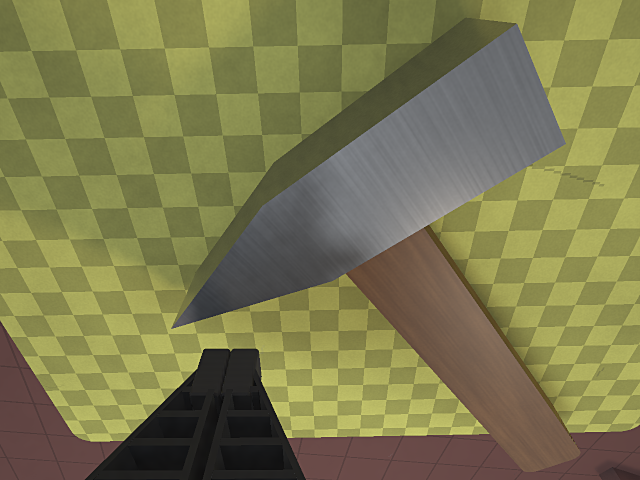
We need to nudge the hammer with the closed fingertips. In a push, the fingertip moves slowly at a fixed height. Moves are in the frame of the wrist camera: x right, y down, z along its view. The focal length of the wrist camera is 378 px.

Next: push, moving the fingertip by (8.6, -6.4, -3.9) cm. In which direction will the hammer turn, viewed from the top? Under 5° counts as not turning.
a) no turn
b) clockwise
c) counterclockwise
a
